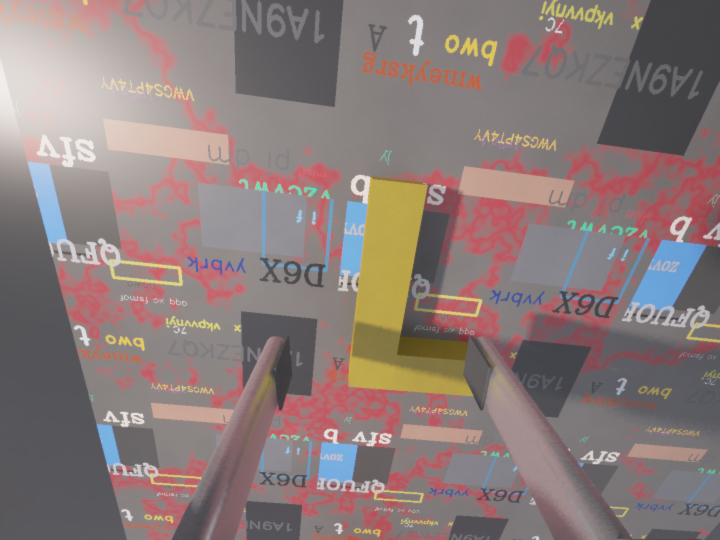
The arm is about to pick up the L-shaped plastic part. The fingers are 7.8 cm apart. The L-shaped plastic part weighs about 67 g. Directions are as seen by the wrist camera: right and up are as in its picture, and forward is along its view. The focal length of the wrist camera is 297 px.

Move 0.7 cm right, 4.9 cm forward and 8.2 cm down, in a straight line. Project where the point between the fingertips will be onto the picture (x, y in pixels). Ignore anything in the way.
(385, 466)

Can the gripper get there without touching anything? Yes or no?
Yes

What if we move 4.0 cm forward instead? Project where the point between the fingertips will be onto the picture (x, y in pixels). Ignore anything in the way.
(374, 335)

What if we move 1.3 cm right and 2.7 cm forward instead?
(399, 341)

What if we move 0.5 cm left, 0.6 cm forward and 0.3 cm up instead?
(366, 344)
